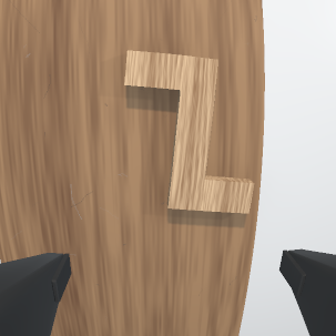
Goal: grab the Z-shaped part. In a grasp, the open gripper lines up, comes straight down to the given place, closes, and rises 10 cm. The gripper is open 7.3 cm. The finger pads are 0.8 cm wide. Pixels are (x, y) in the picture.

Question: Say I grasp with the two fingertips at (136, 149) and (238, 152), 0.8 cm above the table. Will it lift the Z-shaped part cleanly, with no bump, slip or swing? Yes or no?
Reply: Yes
